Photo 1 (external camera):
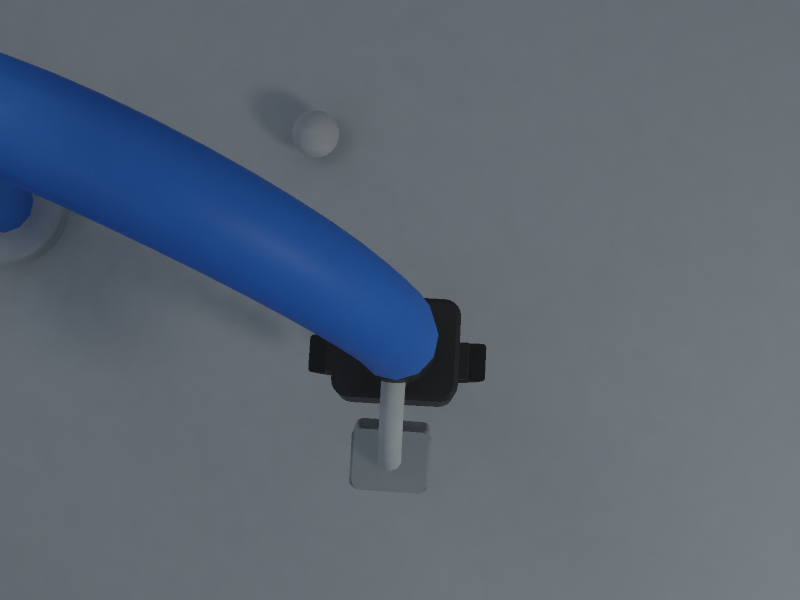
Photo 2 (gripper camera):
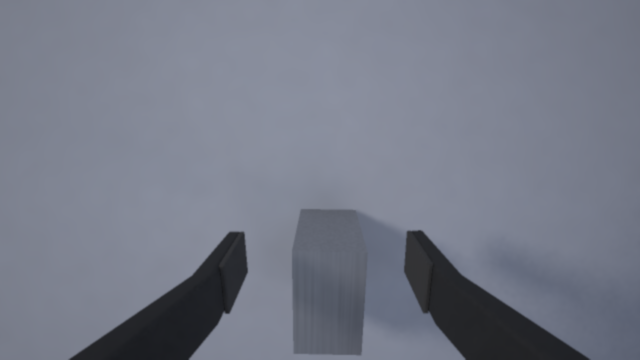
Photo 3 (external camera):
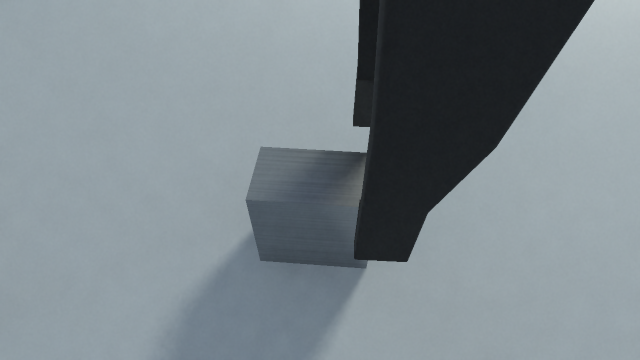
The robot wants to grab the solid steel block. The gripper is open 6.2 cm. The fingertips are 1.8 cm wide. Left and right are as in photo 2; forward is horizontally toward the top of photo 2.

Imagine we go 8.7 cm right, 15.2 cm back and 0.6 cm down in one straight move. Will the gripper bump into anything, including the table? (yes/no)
yes
